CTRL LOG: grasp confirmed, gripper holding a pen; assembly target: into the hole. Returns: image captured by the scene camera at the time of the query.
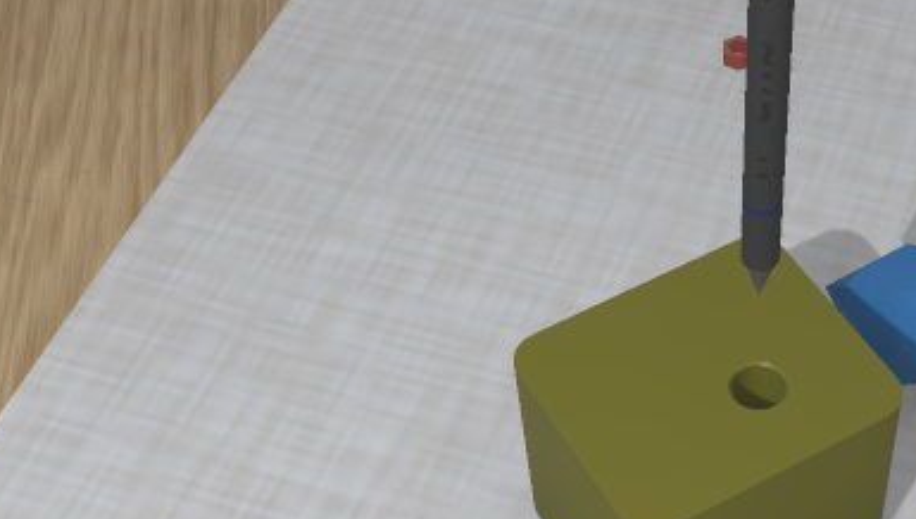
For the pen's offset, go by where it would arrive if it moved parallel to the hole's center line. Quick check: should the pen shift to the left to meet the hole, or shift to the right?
It should shift to the right.

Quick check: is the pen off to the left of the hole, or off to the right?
It's off to the left.

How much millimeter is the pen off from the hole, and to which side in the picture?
1 mm to the left
